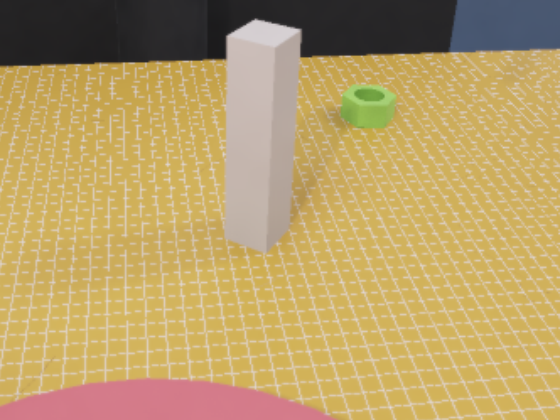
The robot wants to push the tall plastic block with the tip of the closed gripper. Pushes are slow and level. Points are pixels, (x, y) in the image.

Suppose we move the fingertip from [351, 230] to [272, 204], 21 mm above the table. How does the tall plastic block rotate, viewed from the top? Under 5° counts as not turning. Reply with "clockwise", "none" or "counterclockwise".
none
